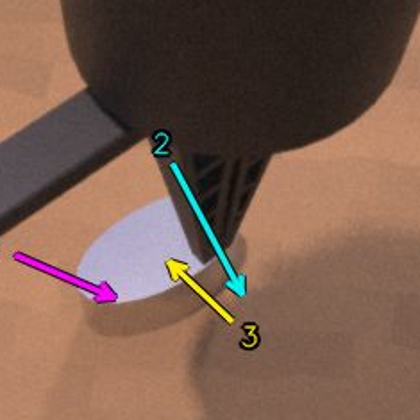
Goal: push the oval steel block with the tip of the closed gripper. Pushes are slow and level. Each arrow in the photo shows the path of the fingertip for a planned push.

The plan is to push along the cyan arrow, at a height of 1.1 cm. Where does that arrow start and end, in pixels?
From [173, 165] to [241, 292]

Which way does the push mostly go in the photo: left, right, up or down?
down

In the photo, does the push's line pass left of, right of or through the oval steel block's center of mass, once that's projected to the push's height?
Right of it

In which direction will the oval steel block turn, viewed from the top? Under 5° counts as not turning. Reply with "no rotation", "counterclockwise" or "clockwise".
clockwise
